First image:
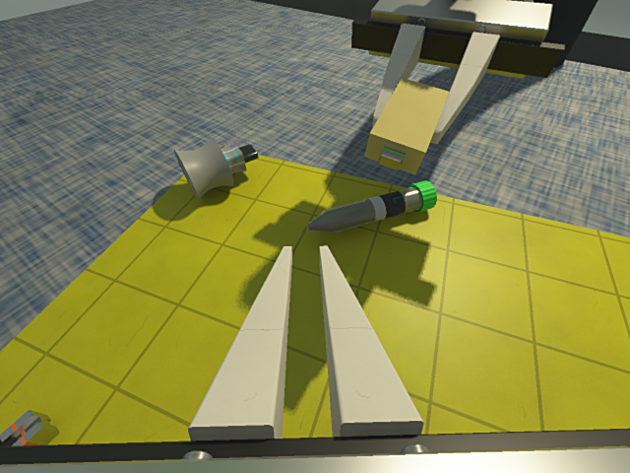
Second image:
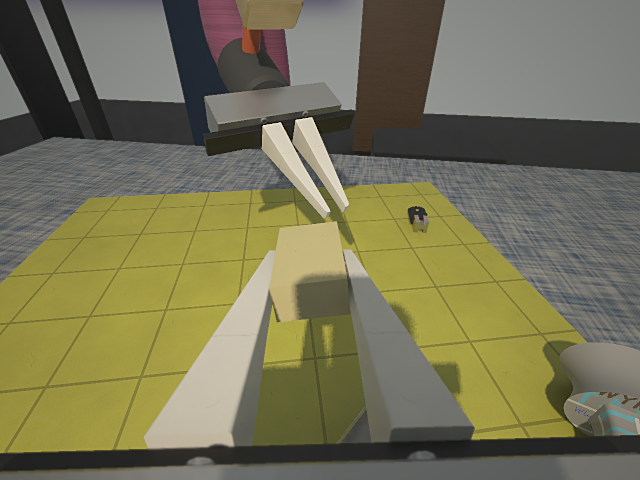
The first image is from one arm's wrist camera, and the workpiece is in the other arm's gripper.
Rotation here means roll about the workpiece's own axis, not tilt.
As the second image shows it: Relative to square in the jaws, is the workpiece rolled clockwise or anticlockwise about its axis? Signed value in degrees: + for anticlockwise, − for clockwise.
6.8
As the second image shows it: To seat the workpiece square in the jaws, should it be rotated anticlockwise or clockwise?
Clockwise
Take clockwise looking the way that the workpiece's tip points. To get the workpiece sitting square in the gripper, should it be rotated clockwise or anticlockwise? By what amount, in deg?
6.8 degrees clockwise
